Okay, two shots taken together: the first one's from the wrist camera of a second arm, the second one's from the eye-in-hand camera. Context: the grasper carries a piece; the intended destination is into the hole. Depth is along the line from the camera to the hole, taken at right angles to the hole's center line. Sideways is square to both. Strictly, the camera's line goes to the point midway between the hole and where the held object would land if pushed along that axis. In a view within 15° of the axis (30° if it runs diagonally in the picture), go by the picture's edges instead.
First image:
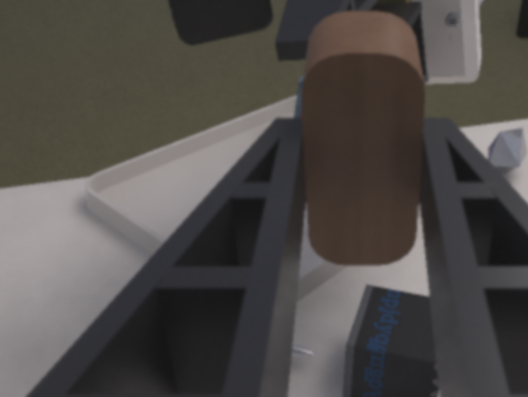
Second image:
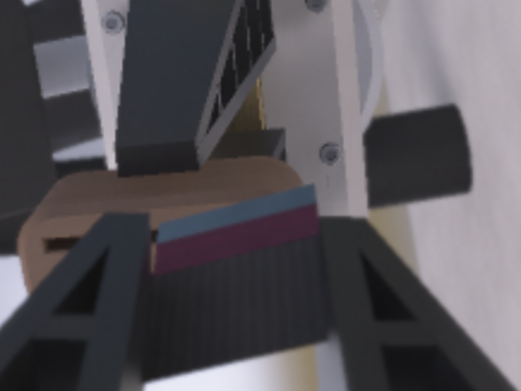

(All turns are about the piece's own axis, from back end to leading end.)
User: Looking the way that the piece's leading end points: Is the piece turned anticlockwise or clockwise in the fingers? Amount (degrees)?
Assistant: Anticlockwise, 18°
